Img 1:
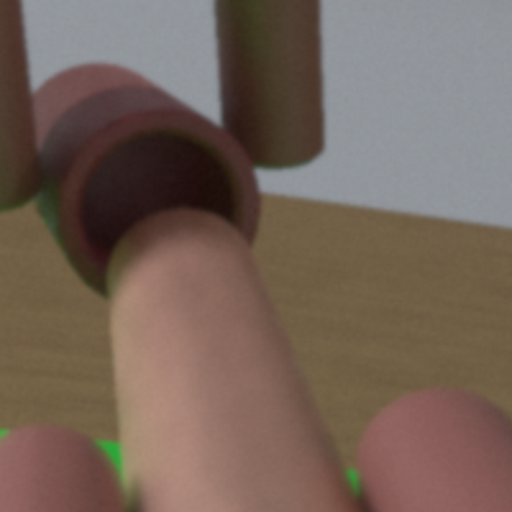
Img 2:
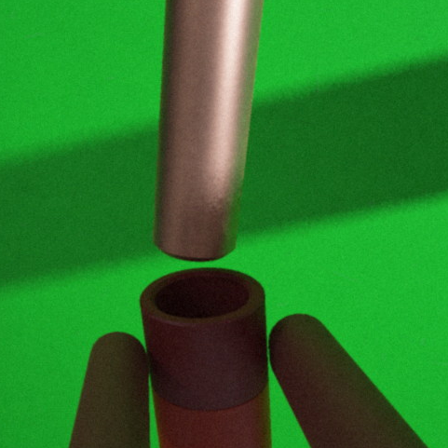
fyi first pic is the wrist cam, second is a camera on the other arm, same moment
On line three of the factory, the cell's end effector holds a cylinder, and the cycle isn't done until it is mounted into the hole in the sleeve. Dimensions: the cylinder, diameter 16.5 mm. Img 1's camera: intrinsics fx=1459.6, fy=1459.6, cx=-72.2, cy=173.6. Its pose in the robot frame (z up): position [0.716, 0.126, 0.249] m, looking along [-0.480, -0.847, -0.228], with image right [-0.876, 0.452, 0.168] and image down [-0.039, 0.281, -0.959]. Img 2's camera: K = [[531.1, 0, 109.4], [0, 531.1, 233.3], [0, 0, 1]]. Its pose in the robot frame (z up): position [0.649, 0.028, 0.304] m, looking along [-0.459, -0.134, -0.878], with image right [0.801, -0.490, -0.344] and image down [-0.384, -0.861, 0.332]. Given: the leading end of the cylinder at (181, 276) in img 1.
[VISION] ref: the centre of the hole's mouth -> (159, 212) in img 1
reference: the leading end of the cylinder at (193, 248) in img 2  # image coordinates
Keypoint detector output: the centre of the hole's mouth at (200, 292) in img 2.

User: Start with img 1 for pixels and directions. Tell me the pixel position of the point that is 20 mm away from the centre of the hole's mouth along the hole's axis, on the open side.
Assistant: (202, 256)

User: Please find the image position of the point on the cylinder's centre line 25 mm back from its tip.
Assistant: (200, 353)

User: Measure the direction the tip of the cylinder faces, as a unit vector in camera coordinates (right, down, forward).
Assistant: [0.09, -0.23, 0.97]

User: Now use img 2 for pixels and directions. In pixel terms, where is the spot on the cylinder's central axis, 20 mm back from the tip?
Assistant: (201, 150)

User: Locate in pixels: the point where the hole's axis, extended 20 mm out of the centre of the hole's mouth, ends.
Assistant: (191, 195)

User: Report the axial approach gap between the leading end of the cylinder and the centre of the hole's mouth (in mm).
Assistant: 7.0

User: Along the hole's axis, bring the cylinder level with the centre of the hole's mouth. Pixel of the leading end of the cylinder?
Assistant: (195, 279)

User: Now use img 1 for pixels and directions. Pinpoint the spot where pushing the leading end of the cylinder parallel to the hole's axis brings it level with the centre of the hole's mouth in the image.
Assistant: (167, 260)

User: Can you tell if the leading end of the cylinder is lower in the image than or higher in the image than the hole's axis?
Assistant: lower

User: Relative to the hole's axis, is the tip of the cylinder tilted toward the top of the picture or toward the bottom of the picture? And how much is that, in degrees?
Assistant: 1° up

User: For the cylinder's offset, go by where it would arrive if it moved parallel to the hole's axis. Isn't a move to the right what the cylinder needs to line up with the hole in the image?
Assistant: No

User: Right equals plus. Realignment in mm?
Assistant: -1.1 mm

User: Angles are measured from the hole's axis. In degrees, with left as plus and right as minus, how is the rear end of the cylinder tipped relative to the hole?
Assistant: +9°

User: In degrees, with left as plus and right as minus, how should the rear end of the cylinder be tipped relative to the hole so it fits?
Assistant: -9°
